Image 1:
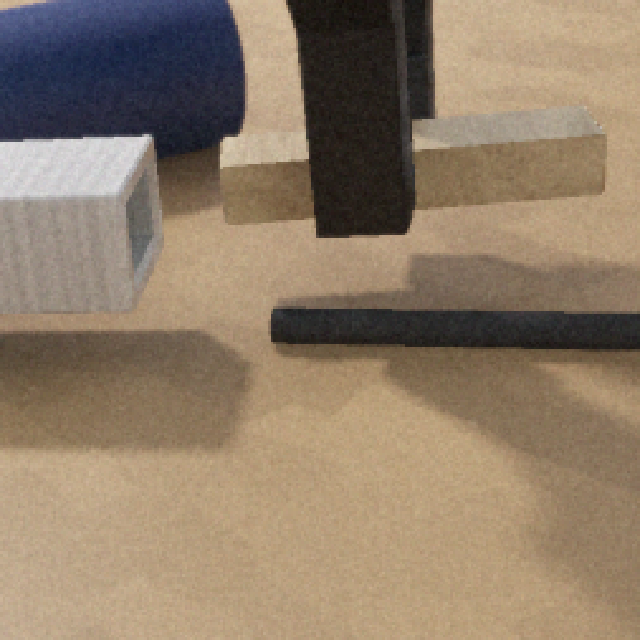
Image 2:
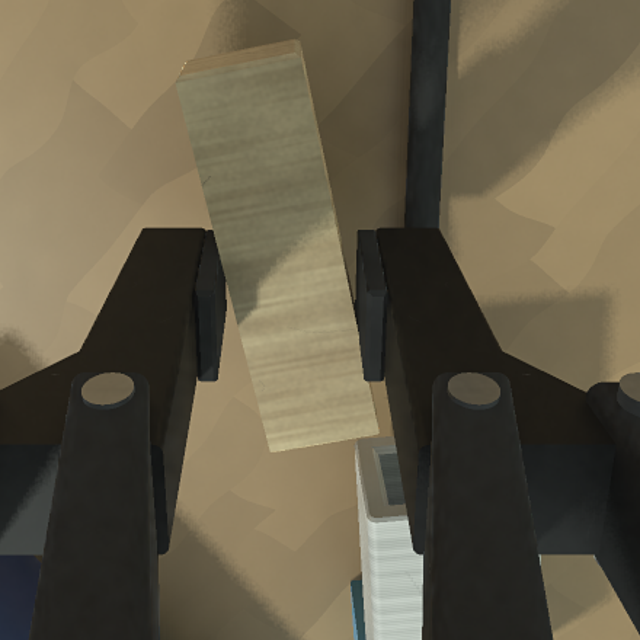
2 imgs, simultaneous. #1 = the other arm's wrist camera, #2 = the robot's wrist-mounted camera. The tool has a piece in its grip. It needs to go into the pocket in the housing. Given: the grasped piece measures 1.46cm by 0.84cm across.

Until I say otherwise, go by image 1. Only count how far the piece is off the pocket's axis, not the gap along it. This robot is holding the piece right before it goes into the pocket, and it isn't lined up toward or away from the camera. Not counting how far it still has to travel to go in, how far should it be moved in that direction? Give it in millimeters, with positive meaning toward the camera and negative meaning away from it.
+15.1 mm
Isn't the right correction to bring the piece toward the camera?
Yes
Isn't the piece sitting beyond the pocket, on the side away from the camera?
Yes
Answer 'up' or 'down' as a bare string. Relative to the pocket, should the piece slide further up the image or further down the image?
down
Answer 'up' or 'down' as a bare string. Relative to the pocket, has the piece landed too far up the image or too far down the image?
up
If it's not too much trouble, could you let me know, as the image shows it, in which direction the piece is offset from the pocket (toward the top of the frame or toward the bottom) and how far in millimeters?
Toward the top of the frame, 5.3 mm
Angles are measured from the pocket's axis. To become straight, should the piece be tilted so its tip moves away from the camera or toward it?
It should be tilted so its tip moves away from the camera.
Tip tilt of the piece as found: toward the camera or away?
As found, the tip is tilted 7.1° toward the camera.
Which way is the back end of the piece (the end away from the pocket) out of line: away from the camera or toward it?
Away from the camera
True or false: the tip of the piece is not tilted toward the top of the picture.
True
